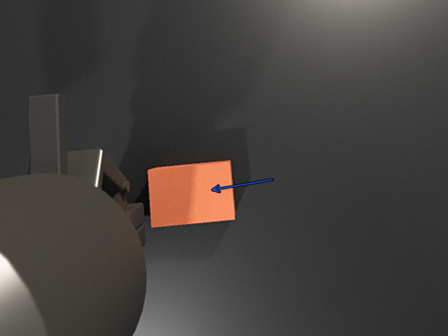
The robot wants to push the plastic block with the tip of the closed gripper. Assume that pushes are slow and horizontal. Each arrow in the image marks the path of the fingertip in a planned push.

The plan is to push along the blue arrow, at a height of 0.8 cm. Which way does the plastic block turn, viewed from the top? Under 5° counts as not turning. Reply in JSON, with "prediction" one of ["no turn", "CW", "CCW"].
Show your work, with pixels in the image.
The push goes from (272, 179) to (212, 189).
In the image, it goes mostly left.
The center of mass is at (193, 192).
The push's line passes through the center of mass.
Pushing left, through the center of mass, slides it with almost no turn.
Answer: {"prediction": "no turn"}
